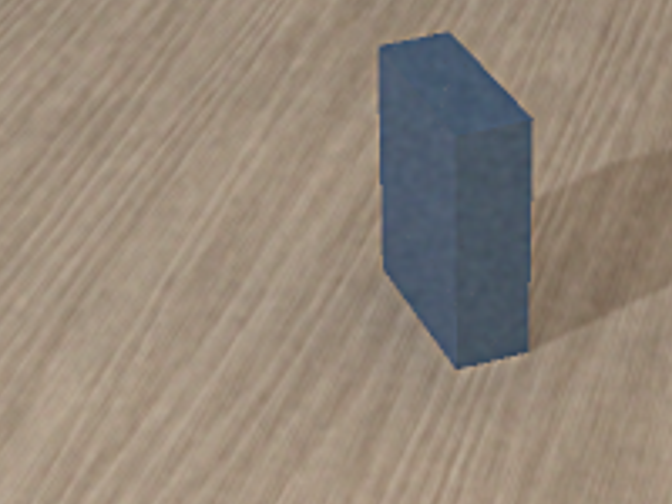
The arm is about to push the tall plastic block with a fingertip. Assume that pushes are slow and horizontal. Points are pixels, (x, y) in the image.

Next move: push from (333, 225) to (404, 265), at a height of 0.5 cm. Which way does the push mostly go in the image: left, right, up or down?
right

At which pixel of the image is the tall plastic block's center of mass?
(452, 199)

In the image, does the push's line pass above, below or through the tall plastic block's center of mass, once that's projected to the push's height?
Through it

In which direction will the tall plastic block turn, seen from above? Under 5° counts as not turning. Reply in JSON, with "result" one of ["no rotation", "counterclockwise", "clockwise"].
{"result": "no rotation"}
